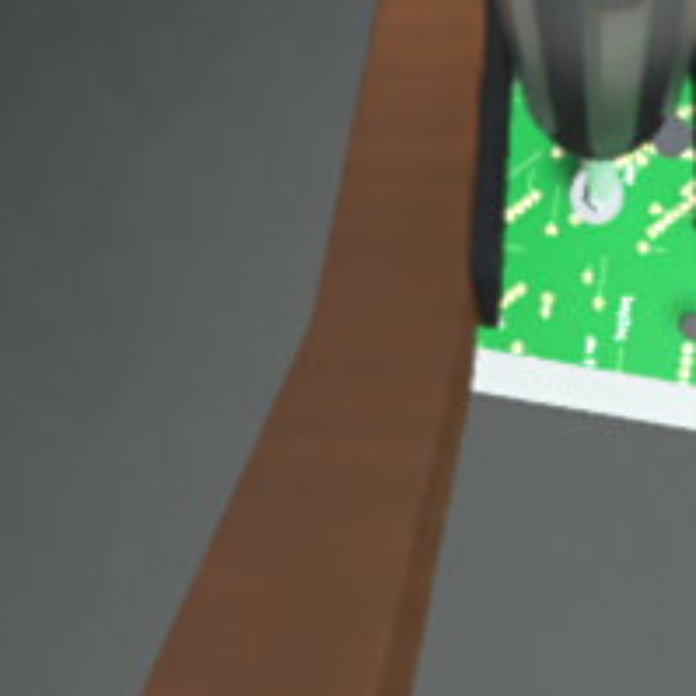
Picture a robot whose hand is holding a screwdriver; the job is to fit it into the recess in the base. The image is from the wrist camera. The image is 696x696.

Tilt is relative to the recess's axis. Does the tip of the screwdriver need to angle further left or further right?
Further left
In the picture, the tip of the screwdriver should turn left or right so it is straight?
left
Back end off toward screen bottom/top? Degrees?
Toward screen top, 9°
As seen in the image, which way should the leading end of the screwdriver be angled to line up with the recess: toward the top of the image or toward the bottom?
top
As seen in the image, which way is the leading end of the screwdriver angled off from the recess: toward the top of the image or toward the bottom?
bottom
